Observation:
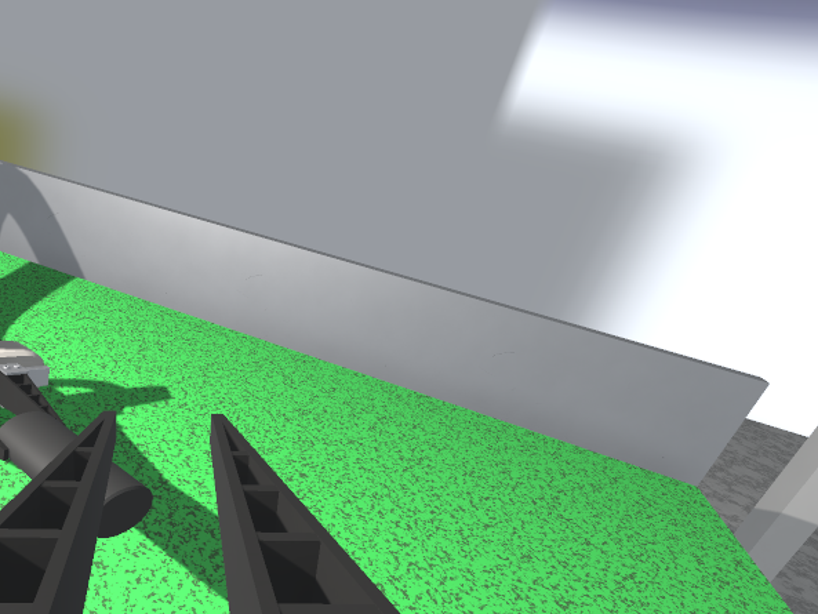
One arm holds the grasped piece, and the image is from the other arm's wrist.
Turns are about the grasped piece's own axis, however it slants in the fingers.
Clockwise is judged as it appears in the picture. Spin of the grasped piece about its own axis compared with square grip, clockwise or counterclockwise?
Counterclockwise
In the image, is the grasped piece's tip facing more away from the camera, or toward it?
Toward
